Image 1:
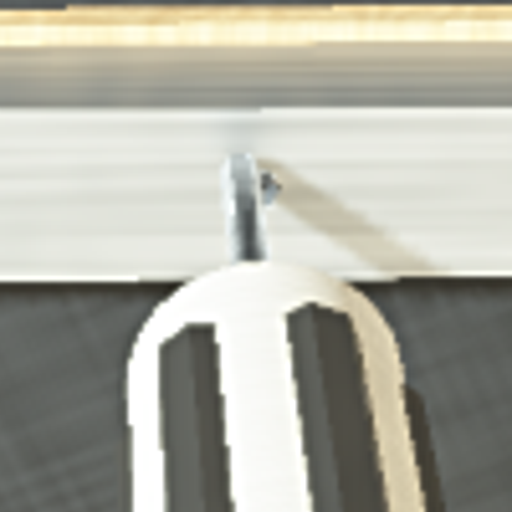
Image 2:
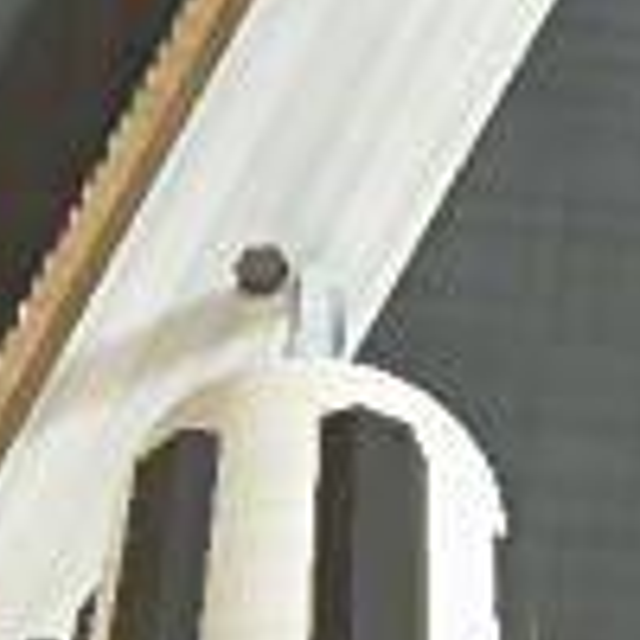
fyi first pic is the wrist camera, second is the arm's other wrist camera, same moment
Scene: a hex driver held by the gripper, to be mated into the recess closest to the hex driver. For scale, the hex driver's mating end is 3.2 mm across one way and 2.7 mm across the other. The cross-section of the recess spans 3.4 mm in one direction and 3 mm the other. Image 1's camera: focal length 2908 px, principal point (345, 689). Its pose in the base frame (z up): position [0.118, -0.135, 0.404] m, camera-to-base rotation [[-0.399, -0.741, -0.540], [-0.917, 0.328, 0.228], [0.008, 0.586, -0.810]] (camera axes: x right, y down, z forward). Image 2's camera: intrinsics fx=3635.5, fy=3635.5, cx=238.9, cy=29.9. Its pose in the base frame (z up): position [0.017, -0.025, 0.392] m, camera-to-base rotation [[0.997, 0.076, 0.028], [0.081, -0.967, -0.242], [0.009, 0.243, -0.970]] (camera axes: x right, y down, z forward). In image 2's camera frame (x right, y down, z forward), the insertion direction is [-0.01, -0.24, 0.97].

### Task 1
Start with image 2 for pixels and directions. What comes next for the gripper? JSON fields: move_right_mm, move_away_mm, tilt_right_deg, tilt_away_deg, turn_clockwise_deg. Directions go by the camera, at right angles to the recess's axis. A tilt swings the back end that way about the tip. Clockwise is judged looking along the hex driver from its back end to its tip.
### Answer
{"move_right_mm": -3.2, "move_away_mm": -0.4, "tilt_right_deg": 3, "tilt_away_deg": -3, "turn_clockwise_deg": 0}
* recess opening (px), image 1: (258, 191)
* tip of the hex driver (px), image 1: (239, 169)
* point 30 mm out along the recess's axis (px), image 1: (251, 378)
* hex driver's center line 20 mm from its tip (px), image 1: (254, 292)
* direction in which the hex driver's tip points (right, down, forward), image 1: [-0.08, -0.59, 0.80]
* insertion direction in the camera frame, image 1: [-0.01, -0.59, 0.81]
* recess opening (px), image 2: (260, 273)
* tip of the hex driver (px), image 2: (317, 286)
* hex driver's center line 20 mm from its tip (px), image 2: (311, 429)
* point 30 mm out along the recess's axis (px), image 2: (269, 459)
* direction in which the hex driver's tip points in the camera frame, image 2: [0.04, -0.30, 0.95]
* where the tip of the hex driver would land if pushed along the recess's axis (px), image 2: (316, 275)
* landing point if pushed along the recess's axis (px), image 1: (240, 157)
